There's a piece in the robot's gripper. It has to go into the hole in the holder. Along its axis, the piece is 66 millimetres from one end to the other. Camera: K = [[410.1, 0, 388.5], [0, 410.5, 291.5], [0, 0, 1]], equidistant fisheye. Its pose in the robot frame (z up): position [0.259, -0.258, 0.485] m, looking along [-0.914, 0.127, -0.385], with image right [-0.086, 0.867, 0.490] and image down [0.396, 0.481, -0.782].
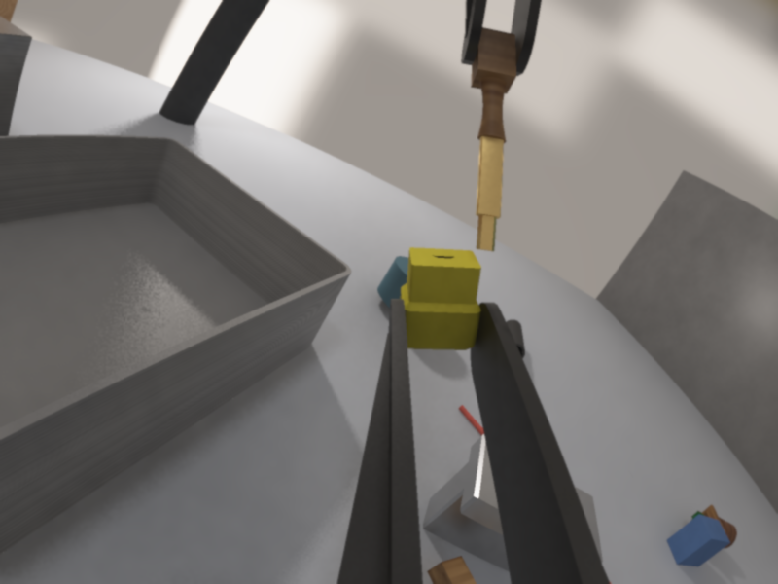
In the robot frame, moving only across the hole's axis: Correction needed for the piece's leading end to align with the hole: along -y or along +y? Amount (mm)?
-y, 8.9 mm
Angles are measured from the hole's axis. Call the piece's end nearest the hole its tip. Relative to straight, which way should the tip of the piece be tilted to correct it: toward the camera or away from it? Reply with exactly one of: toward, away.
away
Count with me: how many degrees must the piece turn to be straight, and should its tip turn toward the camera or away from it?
32 degrees, away from the camera.
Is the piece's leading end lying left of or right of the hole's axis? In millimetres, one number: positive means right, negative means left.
10.1
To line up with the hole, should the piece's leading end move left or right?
Left
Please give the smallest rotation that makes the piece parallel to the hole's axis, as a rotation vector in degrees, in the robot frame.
[2, 28, 14]
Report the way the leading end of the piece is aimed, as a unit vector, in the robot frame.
[0.49, 0.36, -0.79]
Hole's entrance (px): [444, 257]
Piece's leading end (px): [485, 250]
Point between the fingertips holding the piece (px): [491, 68]
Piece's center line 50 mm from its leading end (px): [493, 81]
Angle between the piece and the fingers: 28°
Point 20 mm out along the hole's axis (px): [451, 178]
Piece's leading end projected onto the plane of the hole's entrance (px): [483, 263]
